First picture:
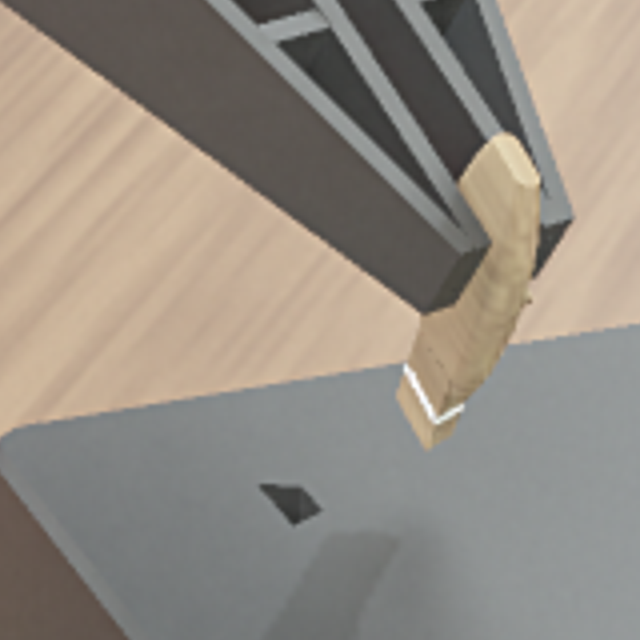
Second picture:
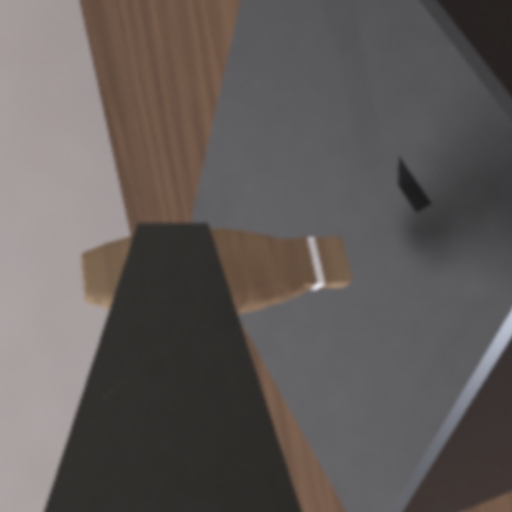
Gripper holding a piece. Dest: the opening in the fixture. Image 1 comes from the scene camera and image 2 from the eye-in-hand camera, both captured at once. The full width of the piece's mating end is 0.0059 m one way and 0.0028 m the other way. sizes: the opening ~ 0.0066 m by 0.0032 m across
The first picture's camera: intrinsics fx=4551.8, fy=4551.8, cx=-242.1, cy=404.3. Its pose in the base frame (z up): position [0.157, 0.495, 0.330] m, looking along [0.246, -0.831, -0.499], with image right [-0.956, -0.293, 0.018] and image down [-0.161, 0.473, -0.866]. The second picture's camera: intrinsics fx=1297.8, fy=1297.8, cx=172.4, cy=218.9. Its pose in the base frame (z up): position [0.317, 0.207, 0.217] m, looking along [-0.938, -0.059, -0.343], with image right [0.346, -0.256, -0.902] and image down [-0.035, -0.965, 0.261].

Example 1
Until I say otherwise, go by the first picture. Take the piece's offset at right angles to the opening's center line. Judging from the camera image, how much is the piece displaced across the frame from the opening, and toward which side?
9.5 mm toward the right
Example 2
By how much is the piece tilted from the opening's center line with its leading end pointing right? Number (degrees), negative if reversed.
-9
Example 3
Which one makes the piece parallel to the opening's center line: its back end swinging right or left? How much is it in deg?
9 deg left
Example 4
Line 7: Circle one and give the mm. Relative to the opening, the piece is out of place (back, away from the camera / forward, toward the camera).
Back, away from the camera, 5.4 mm
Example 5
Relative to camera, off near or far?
Far
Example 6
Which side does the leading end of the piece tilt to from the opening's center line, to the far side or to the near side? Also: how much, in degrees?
15 deg to the far side
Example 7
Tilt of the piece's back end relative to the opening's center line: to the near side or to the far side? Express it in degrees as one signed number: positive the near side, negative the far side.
15
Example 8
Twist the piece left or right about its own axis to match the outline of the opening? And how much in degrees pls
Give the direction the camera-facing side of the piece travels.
1 deg right
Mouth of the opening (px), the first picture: [293, 501]
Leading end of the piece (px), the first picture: [426, 422]
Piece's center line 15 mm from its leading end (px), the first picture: [474, 284]
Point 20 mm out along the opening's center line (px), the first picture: [314, 272]
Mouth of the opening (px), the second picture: [411, 189]
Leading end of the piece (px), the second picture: [344, 266]
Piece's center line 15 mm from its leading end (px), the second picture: [206, 272]
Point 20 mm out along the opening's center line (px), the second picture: [235, 241]
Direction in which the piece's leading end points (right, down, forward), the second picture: [0.99, -0.04, 0.16]
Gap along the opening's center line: 5.0 mm
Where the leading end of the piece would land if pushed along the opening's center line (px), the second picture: [384, 253]
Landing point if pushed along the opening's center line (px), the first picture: [420, 478]
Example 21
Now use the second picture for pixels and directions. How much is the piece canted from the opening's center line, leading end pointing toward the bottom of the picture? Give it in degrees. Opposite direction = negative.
14
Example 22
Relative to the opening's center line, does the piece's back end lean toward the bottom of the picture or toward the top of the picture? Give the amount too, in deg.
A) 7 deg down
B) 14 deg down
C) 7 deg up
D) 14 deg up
D
